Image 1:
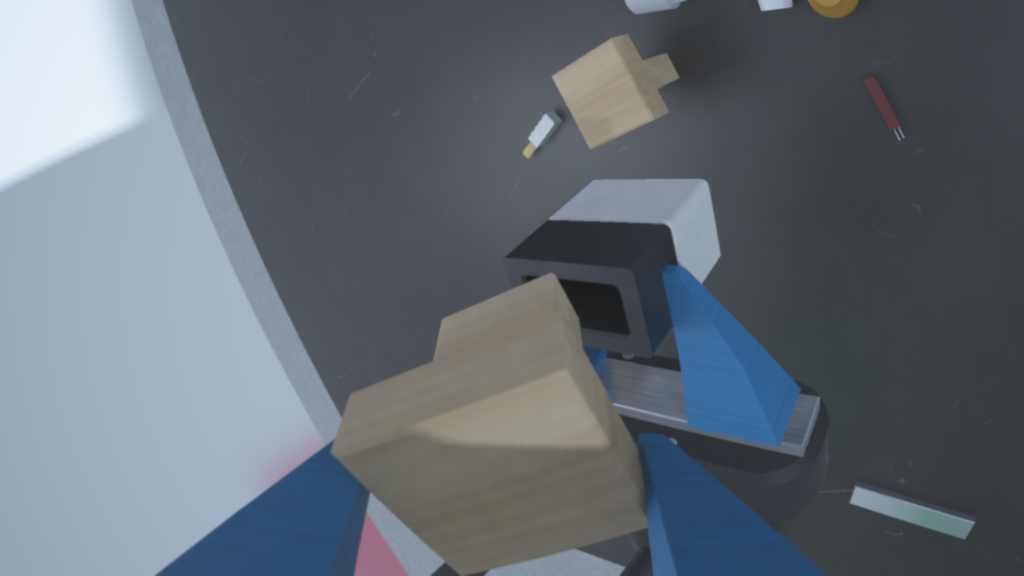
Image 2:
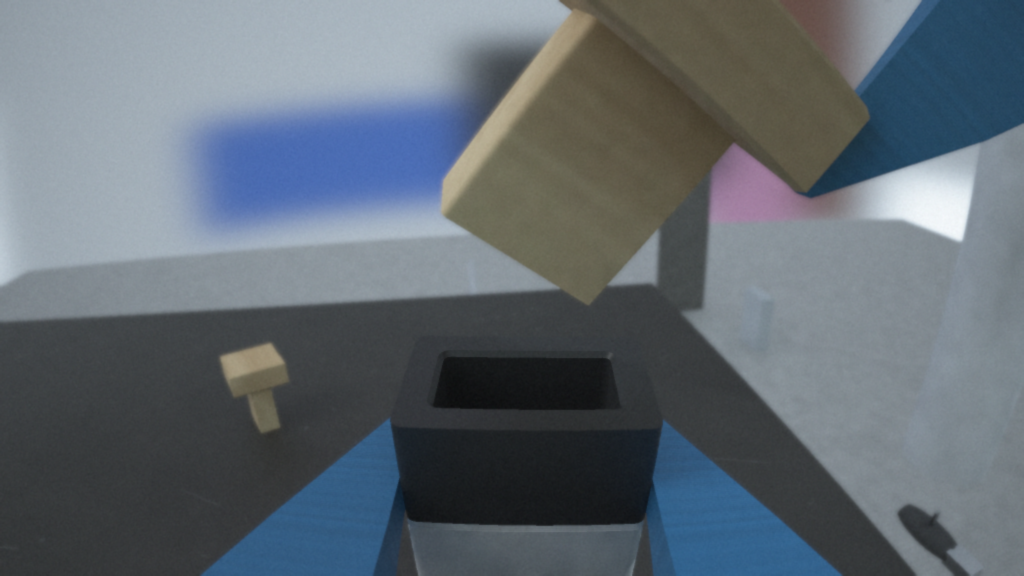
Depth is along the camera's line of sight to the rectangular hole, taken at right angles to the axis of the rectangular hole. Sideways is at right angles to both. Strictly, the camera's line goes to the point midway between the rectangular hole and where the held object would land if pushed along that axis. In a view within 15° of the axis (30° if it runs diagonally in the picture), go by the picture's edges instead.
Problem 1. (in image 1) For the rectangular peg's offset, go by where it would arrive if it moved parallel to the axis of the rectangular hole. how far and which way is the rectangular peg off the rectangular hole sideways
9.6 mm left
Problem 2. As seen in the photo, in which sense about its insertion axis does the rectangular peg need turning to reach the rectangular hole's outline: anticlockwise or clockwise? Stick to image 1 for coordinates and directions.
clockwise
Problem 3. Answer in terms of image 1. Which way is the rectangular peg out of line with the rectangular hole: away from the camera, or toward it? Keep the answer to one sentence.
It is out of line toward the camera.
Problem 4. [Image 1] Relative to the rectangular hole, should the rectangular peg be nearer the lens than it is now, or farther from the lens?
Farther
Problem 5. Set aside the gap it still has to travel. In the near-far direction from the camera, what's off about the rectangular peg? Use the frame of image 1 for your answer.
It's too near the camera.
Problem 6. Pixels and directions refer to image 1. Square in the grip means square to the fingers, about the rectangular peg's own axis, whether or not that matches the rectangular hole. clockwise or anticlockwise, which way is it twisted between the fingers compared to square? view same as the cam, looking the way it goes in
anticlockwise
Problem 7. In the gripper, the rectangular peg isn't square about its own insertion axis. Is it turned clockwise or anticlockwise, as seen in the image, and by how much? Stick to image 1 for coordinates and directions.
anticlockwise, 29°
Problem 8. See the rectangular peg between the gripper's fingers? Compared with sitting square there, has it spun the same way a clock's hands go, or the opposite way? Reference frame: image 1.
It has spun the opposite way to a clock's hands, by 29°.
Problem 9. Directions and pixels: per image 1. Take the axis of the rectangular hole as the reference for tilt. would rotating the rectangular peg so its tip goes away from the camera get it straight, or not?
no
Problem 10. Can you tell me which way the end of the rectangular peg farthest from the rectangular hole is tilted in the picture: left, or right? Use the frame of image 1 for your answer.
Right
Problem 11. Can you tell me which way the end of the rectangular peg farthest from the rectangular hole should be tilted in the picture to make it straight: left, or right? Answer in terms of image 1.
Left
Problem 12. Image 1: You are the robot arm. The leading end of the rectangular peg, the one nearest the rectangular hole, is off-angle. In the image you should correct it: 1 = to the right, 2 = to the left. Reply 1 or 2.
1
